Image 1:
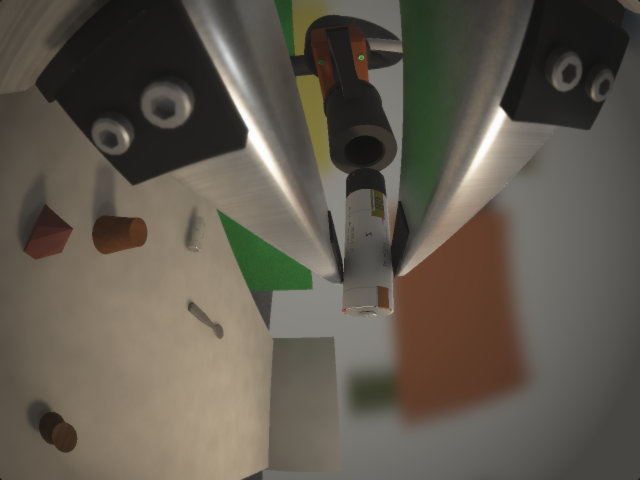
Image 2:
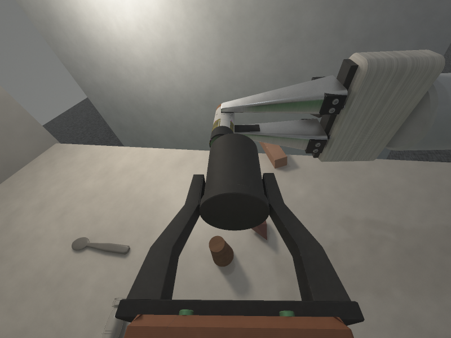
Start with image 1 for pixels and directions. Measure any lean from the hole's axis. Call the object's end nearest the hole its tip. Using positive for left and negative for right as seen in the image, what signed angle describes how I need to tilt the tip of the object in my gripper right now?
6°
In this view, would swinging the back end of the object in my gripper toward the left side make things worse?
Yes
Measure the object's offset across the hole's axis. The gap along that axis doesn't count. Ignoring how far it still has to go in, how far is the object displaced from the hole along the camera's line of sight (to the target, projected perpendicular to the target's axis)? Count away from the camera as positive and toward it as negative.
+9.6 mm
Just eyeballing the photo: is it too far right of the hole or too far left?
It's too far left.
